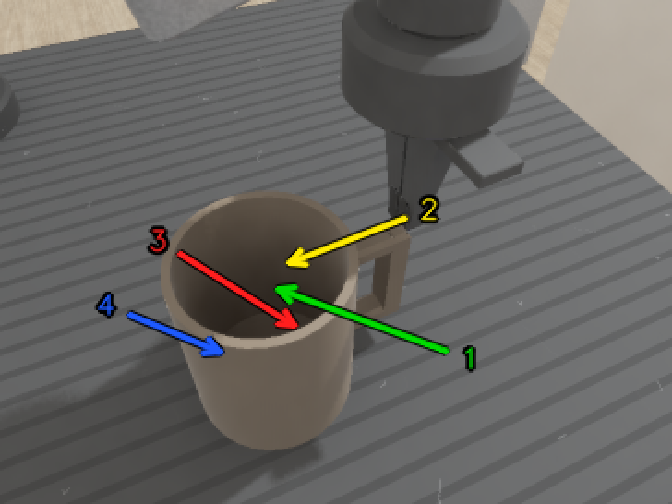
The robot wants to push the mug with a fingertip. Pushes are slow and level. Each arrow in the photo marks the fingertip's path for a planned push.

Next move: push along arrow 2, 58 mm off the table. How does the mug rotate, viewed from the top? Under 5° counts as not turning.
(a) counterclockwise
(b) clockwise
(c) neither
a
